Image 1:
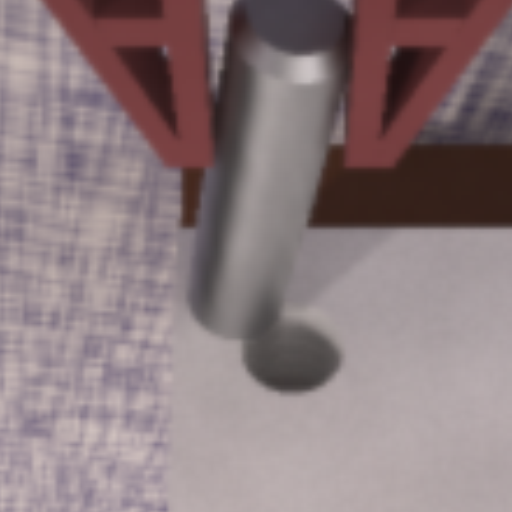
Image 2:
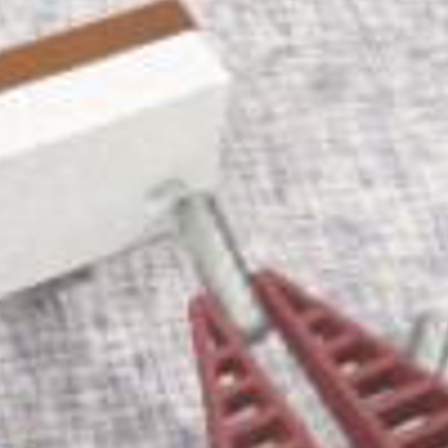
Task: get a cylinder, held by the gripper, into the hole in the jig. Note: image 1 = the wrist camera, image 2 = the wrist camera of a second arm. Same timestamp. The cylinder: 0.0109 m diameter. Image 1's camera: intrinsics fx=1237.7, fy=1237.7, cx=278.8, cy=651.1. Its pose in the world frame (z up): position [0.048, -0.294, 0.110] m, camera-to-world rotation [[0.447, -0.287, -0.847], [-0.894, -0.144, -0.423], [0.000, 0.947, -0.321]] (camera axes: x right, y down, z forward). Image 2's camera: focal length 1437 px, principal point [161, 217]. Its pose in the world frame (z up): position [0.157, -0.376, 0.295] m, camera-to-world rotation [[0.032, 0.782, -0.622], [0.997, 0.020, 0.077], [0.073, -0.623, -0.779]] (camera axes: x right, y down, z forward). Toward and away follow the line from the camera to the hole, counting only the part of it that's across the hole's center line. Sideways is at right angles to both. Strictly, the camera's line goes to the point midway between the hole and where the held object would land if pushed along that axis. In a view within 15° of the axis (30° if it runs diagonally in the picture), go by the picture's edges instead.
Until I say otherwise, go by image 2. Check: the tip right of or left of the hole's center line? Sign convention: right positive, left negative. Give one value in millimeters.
4
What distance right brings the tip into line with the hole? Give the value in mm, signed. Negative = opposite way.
-4
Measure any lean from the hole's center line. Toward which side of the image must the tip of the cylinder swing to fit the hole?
Left
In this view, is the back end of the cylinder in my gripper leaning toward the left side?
Yes
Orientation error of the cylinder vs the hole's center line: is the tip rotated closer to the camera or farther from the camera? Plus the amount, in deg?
Farther, 4°
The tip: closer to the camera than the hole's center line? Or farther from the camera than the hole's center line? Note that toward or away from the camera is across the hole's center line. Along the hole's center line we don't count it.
Farther
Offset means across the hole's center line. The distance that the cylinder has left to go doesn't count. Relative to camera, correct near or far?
Near
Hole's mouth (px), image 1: [292, 347]
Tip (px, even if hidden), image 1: [233, 305]
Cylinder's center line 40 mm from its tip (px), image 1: [292, 29]
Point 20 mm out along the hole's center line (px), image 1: [294, 233]
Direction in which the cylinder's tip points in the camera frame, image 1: [-0.16, 0.31, 0.94]
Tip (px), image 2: [190, 201]
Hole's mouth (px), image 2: [165, 195]
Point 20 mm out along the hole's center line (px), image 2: [207, 256]
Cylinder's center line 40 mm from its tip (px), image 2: [251, 332]
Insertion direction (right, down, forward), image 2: [-0.47, -0.71, 0.52]
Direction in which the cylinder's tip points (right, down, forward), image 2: [-0.33, -0.74, 0.58]
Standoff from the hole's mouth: 1 mm
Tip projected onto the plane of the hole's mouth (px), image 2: [188, 199]
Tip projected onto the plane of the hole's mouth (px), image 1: [233, 309]
